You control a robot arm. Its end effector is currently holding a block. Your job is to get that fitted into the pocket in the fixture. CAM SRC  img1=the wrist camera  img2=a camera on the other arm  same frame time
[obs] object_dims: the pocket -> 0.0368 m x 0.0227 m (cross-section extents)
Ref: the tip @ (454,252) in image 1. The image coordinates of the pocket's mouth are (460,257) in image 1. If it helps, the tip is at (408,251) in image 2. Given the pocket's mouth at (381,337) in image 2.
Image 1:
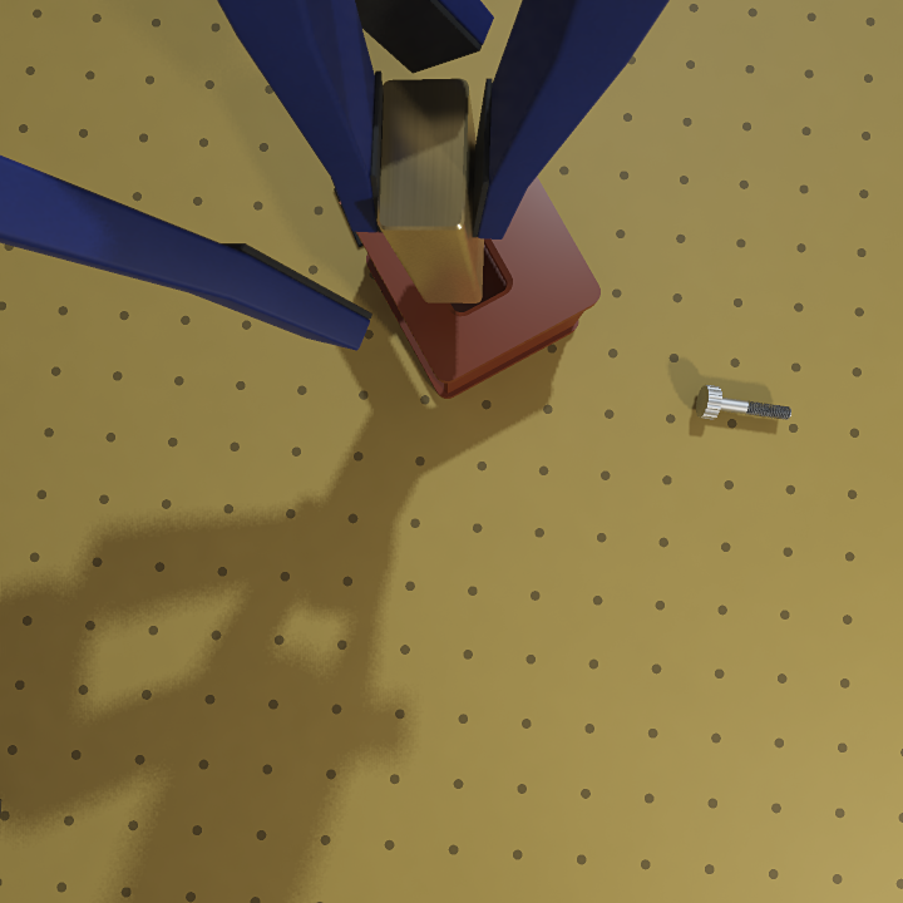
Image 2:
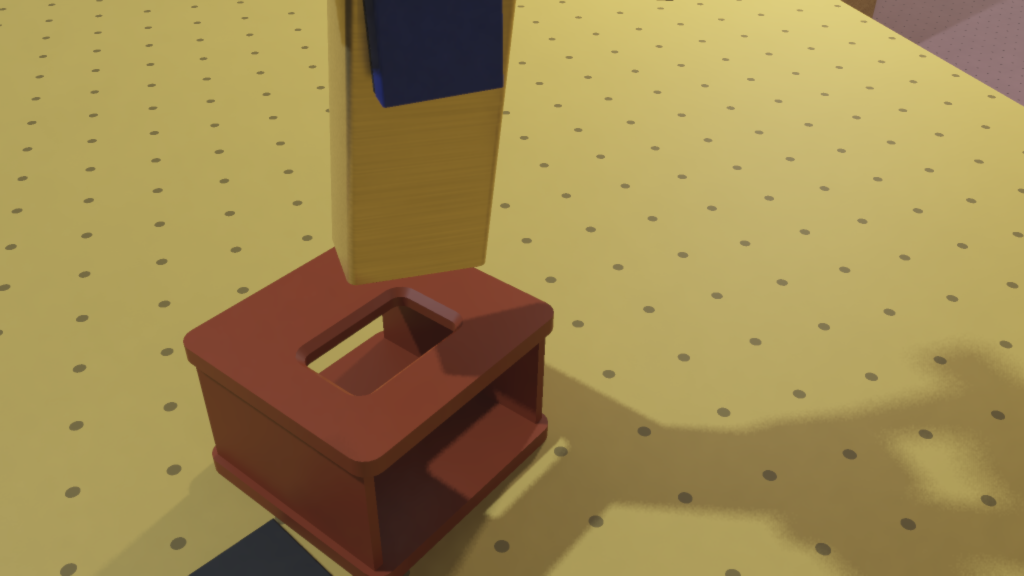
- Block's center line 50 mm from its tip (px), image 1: (435,194)
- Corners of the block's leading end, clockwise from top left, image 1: (428,203), (483,203), (480,301), (424,301)
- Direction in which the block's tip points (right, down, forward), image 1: [0.10, 0.01, 1.00]
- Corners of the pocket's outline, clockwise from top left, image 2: (297,355), (399,287), (461,320), (360,394)
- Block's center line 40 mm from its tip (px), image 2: (415,107)
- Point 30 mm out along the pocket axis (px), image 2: (372,241)
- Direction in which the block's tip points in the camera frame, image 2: [-0.11, 0.75, 0.65]
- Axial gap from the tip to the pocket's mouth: 26.7 mm
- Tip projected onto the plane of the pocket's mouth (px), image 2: (413,336)
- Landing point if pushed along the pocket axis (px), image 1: (453,278)
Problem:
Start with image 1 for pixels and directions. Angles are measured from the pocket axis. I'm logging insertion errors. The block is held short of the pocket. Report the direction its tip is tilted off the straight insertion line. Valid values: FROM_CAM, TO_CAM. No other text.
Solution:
FROM_CAM
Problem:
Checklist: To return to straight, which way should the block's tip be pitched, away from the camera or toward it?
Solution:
The tip should be pitched 4° toward the camera.
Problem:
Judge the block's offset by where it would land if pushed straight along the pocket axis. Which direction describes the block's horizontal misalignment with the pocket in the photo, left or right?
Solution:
Left
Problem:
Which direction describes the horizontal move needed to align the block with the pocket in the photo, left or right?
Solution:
Right
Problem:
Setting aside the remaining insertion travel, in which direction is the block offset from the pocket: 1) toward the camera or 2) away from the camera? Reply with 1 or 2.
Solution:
1
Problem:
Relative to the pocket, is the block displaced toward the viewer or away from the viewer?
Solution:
Toward the viewer
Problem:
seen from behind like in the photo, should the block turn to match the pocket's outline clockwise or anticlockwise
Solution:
anticlockwise
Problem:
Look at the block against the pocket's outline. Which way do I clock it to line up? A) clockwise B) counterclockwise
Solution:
B
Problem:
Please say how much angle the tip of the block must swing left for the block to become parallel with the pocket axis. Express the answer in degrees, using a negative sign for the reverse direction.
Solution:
6
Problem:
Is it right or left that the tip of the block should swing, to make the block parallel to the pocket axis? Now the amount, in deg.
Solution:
Left, 6°
